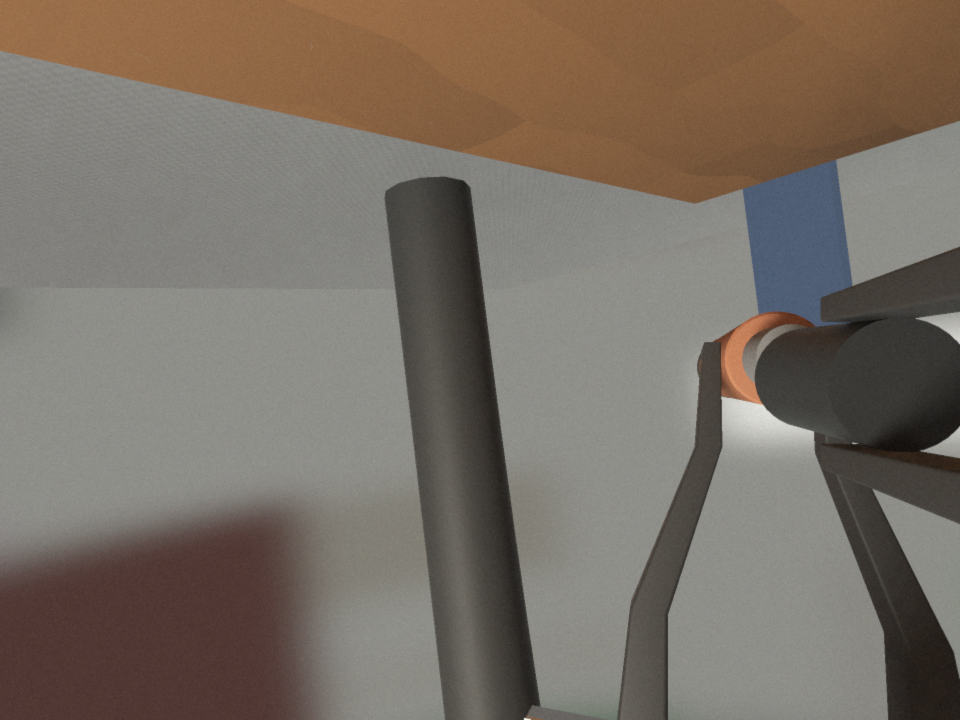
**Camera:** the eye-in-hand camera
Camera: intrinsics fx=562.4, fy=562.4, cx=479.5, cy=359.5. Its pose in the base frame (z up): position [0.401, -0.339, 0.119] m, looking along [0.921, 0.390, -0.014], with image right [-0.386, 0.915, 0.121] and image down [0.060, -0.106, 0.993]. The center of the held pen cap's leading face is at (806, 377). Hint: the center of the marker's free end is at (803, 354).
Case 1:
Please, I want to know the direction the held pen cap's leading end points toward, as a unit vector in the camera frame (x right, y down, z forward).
[0.12, 0.00, 0.99]

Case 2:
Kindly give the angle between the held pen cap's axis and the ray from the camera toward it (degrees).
24

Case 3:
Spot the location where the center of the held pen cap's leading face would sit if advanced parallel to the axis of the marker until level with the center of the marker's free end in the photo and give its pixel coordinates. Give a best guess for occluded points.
(803, 377)

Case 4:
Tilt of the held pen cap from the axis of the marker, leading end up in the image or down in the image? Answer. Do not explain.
Up

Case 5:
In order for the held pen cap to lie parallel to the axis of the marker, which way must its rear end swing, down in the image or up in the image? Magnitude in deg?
2° up

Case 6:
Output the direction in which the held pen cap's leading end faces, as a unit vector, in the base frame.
[0.87, 0.49, 0.00]

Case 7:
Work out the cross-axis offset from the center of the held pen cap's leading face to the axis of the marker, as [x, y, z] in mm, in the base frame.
[-0.2, 0.6, -4.6]

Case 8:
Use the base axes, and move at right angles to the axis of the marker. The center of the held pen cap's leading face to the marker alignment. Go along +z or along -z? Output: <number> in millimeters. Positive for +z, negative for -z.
-4.6

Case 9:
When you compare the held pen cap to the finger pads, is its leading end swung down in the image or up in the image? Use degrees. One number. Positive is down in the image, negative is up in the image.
-2

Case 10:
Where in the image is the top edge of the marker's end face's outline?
(803, 342)

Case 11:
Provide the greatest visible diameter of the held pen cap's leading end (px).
105

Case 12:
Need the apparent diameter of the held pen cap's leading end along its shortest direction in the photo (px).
99

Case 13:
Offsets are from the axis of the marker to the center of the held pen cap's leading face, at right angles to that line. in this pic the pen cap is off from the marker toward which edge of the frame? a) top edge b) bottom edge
b

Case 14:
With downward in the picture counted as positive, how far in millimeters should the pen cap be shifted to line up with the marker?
-4.6 mm

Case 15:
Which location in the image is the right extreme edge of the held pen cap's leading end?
(859, 377)

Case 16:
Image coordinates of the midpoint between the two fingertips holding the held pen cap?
(852, 383)

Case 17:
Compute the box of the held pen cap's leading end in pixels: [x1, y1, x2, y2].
[754, 328, 859, 427]
